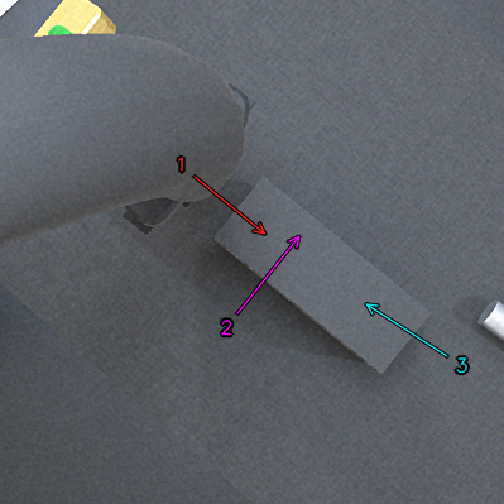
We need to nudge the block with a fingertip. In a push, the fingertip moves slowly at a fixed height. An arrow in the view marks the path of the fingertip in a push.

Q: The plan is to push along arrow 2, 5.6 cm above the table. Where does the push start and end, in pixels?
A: From (237, 313) to (298, 236)

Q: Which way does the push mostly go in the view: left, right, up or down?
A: up

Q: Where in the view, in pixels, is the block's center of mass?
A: (317, 274)

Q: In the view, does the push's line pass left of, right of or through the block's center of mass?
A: Left of it

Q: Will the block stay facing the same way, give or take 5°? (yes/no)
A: no
